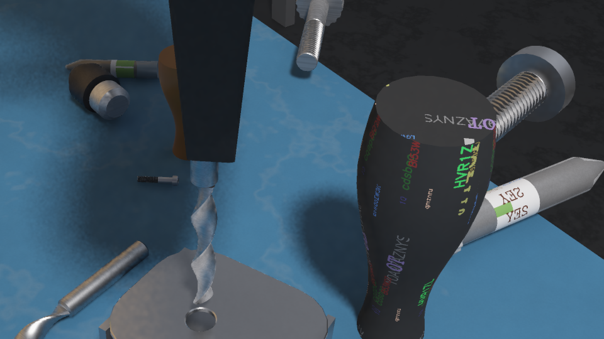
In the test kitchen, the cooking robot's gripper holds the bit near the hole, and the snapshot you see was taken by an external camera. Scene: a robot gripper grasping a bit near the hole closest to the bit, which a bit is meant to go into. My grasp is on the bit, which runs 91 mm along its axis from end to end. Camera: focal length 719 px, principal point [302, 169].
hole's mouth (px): [200, 319]
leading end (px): [203, 297]
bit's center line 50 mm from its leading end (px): [204, 180]
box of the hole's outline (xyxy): [185, 308, 215, 330]
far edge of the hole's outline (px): [200, 308]
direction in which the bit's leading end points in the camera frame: [-0.09, 0.78, 0.62]
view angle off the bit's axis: 41°
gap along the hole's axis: 8.3 mm
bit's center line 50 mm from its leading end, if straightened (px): [206, 175]
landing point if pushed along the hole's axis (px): [202, 315]
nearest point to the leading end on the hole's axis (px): [201, 301]
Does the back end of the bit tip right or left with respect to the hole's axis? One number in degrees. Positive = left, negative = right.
1
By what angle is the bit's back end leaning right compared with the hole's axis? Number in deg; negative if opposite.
-1
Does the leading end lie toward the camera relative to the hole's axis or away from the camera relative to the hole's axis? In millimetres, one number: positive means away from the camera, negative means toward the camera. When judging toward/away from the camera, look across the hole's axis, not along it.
1.8
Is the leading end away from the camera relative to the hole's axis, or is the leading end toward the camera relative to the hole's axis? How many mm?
away, 1.8 mm
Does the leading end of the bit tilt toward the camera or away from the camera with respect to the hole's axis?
away
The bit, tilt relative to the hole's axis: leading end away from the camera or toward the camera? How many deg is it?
away, 3°
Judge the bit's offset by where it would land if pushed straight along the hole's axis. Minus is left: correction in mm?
-0.7 mm
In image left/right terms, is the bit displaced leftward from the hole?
No
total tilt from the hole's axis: 3°
